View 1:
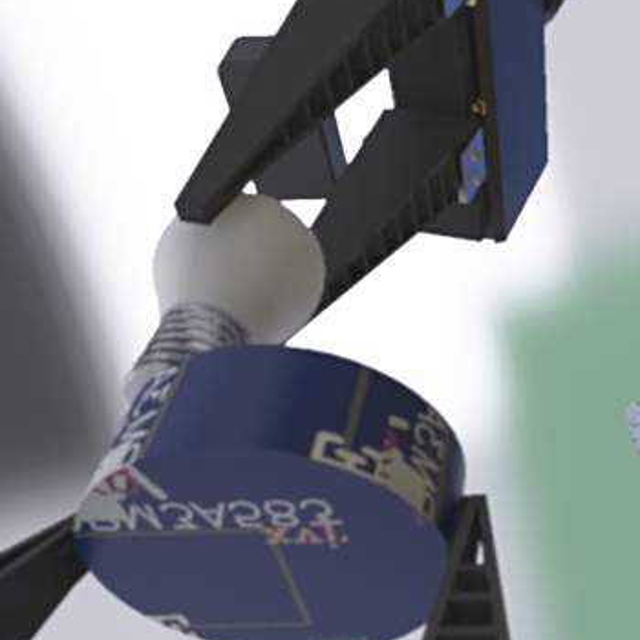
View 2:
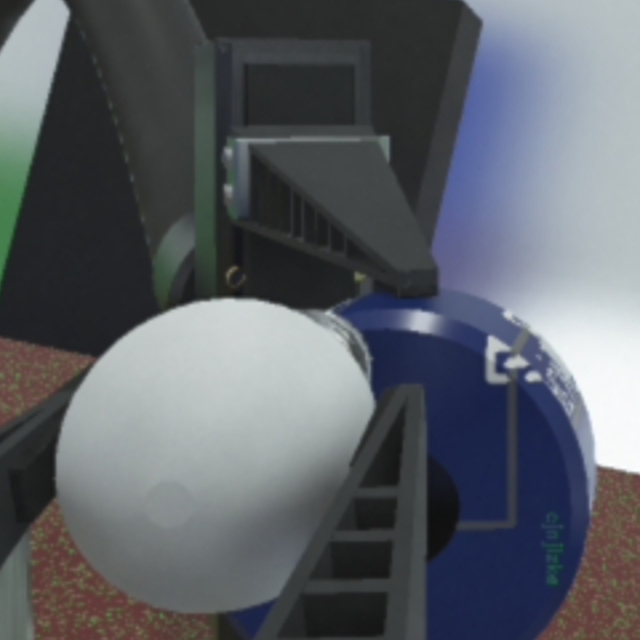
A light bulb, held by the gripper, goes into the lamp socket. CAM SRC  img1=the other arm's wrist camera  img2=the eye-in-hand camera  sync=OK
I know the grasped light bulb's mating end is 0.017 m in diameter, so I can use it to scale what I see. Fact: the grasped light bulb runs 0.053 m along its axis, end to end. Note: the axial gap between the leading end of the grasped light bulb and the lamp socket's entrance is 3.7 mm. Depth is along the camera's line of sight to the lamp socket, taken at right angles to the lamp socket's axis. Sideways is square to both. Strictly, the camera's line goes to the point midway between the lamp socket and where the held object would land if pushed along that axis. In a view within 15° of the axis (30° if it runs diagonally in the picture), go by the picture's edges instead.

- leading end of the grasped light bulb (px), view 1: (172, 402)
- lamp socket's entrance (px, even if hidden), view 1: (303, 457)
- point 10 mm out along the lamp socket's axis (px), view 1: (316, 414)
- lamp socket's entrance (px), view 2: (396, 508)
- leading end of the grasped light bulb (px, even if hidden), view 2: (312, 367)
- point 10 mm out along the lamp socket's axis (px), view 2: (381, 533)
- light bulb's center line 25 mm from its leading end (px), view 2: (257, 419)
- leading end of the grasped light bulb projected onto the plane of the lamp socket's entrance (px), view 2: (319, 361)
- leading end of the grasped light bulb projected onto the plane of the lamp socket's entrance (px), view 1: (164, 418)
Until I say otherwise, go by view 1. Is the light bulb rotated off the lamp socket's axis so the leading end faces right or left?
left
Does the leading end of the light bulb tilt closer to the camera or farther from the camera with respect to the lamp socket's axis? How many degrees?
0°
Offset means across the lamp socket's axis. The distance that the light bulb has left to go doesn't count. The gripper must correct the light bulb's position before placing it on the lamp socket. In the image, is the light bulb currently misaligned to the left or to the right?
To the left
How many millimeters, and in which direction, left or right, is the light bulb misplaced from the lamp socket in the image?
24 mm, left
